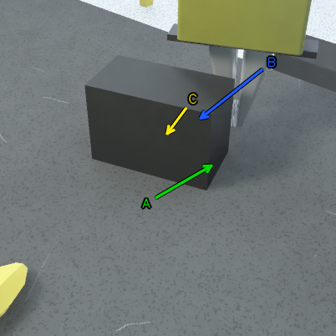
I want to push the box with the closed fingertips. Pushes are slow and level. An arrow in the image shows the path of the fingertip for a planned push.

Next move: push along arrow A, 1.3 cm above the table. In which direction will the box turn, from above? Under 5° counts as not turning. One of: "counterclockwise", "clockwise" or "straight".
counterclockwise
